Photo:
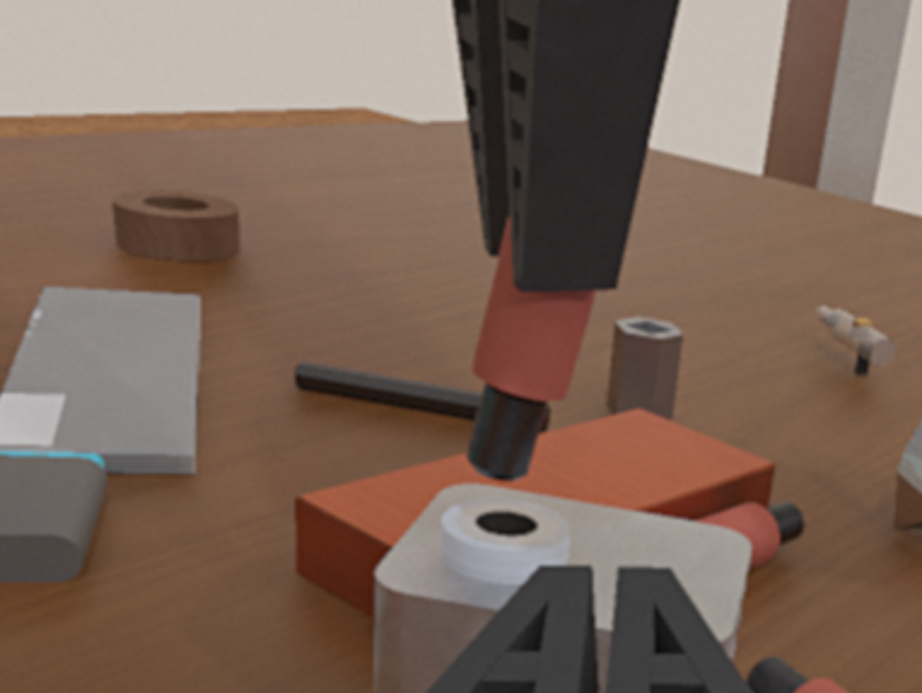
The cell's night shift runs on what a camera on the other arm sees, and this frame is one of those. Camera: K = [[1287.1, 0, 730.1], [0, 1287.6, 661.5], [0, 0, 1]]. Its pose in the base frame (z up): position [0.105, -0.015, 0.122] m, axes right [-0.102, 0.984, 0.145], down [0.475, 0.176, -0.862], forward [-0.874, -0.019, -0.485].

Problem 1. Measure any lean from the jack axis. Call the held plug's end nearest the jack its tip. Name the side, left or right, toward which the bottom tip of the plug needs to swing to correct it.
right

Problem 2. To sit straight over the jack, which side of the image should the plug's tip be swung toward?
Right

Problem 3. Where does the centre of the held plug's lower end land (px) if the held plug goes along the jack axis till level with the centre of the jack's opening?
[491, 525]

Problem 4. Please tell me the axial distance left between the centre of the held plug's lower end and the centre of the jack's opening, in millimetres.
8 mm

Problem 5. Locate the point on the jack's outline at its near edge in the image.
[506, 536]

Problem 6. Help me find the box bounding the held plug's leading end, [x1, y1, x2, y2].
[473, 463, 516, 482]

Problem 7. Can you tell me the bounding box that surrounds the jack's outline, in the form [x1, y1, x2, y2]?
[474, 510, 538, 537]

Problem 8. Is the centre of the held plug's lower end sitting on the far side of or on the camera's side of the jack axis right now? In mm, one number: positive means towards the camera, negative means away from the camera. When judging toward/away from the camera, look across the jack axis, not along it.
1

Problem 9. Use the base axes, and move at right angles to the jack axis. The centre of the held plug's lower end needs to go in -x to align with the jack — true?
Yes

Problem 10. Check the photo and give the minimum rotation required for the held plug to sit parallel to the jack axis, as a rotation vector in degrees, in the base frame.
[10, 5, 0]

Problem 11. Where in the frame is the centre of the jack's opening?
[506, 523]

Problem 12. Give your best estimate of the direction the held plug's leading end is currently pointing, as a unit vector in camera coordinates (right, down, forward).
[-0.32, 0.86, 0.40]

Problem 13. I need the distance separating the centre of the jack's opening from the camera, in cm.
19.6 cm

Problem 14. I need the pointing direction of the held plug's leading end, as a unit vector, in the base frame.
[0.09, -0.17, -0.98]

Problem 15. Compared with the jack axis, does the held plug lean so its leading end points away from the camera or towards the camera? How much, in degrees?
Towards, 3°

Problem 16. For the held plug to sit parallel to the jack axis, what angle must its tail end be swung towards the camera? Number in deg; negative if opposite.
3

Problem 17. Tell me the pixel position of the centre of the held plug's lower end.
[495, 472]

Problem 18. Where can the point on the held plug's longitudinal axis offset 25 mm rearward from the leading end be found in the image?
[539, 306]

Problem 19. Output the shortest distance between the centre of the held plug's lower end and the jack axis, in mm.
2 mm
